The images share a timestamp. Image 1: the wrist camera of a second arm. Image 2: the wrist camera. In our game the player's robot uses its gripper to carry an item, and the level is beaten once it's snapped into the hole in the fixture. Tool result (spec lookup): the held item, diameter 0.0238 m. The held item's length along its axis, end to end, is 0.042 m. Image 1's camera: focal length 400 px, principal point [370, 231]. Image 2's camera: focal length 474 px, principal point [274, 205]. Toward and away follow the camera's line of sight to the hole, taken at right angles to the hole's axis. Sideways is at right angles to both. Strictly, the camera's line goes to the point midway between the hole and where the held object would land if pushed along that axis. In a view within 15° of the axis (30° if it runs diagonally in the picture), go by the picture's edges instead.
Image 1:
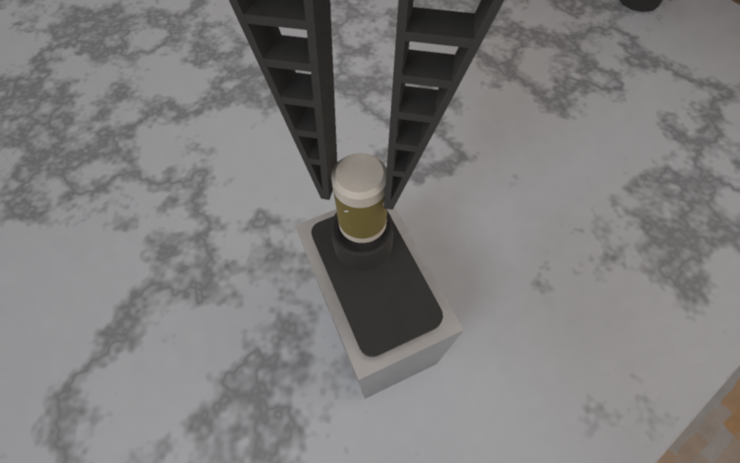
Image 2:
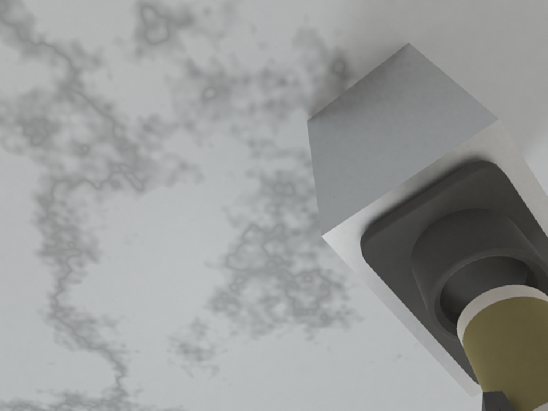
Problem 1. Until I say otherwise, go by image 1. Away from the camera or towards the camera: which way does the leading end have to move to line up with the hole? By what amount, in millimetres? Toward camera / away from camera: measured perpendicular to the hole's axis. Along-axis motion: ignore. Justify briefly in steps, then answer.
Image 1: leading end at [362, 223], hole at [361, 226]
Image 2: leading end at [502, 317], hole at [491, 299]
Let g be the gap along the axis, d the offset away from image 1's camera, and s the offset to the right in image 1
s ≈ 0.5 mm
In image 1 it looks 1.4 mm out along the axis: 0.47 g + 0.88 d = 1.4
In image 2 it looks 4.9 mm out along the axis: 0.72 g - 0.68 d + 0.17 s = 4.9
Solving: g = 5.4 mm, d = -1.3 mm
Answer: Away, 1.3 mm

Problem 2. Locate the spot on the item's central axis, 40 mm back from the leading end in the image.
[359, 175]

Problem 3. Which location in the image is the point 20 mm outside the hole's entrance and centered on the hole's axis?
[360, 206]

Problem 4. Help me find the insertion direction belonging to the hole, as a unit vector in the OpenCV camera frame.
[0.02, 0.46, 0.89]

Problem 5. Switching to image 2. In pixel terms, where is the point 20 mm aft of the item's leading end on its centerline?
[538, 379]

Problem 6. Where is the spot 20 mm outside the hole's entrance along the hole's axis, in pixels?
[524, 358]

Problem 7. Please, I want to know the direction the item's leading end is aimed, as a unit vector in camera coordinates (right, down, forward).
[0.02, -0.47, 0.88]

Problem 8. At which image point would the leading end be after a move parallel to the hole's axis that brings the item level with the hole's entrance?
[493, 303]

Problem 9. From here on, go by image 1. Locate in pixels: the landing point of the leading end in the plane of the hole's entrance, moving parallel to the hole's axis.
[363, 228]
